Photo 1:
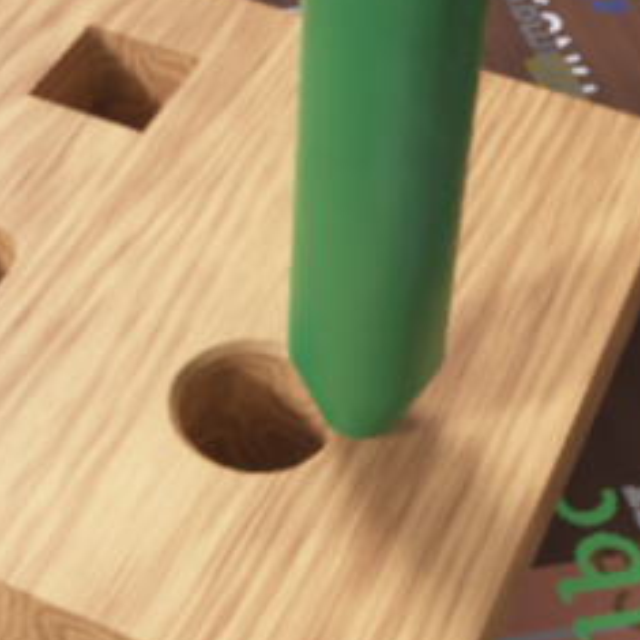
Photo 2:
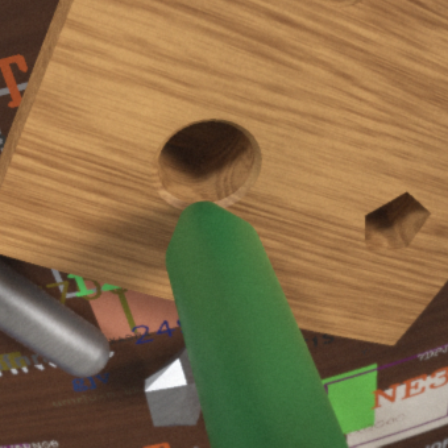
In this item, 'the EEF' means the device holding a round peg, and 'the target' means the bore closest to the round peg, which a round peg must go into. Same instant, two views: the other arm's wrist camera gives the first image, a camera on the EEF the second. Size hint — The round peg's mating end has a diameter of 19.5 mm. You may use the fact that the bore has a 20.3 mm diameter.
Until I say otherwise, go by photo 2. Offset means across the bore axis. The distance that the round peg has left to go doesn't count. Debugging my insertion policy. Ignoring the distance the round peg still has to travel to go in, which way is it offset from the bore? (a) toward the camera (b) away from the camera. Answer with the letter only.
b
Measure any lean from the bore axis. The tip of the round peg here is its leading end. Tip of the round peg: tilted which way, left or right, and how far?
4° to the left
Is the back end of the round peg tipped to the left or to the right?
right
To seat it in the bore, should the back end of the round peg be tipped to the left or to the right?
left
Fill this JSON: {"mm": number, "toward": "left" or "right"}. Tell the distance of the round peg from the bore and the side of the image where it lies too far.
{"mm": 4, "toward": "left"}
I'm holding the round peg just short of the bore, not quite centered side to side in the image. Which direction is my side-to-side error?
Leftward.
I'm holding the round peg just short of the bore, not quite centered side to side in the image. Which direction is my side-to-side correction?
Rightward.
